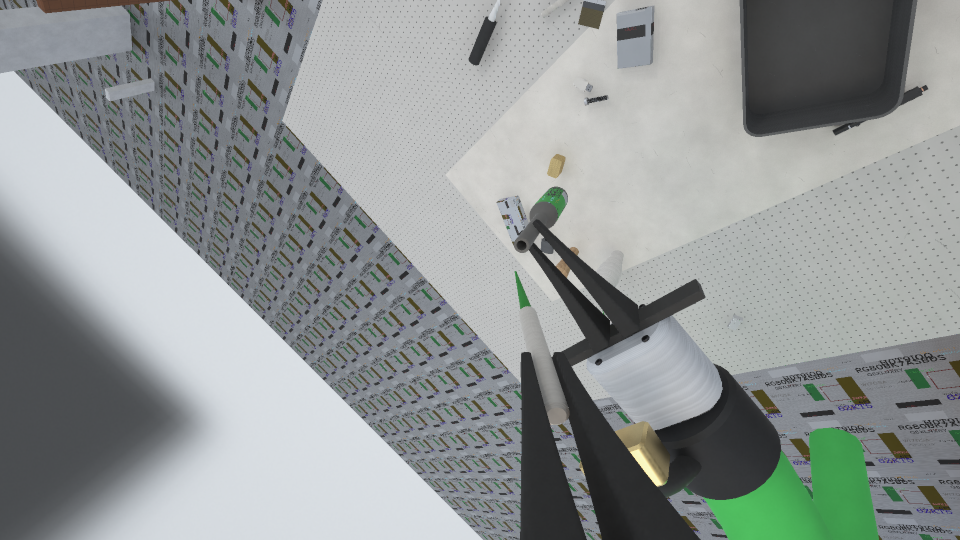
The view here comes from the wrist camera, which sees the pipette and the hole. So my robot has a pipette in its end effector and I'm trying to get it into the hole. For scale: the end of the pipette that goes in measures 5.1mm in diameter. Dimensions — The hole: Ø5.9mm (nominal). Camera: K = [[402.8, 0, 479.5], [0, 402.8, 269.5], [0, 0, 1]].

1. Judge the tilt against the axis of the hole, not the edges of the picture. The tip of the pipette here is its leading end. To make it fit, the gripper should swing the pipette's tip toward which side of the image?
Right
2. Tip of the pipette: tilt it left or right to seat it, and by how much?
Right by 20°
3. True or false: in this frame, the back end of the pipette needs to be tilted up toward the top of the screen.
False
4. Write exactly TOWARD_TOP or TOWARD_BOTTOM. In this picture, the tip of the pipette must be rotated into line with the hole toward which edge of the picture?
TOWARD_TOP
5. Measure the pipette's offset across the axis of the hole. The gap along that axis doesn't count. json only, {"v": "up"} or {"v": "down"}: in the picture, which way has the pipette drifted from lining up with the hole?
{"v": "down"}
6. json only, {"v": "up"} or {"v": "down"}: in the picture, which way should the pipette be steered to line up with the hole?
{"v": "up"}
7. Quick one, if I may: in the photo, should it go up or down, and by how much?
Up, 6 mm
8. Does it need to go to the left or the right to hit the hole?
left
